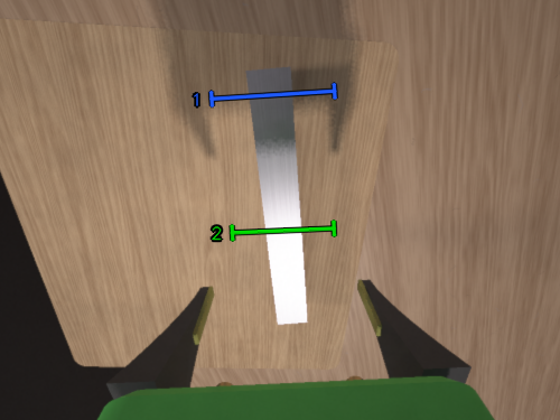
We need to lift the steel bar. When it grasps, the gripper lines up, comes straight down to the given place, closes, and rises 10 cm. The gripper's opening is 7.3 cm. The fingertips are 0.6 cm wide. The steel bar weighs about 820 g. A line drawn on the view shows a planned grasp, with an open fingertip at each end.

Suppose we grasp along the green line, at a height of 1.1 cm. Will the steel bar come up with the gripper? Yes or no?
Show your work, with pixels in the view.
Open fingertips: (232, 232) and (334, 228)
Way in: clear.
The fingers overlap it by 1.5 cm from their tips.
Width at the pads: 2.2 cm
Once gripped, the pads press on it head-on.
Weight: about 820 g
Center of mass: (282, 214), 1.4 cm horizontally from the middle of where it's gripped
The pads can hold that.
Answer: Yes
